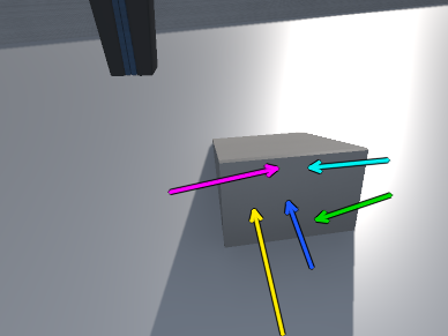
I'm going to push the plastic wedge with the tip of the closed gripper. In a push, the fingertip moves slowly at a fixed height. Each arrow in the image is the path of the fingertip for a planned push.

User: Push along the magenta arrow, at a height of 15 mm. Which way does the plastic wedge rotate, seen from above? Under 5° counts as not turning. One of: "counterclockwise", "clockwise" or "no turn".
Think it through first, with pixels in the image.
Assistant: The push goes from (170, 192) to (276, 168).
In the image, it goes mostly right.
The center of mass is at (278, 170).
The push's line passes through the center of mass.
Pushing right, through the center of mass, slides it with almost no turn.
Answer: no turn
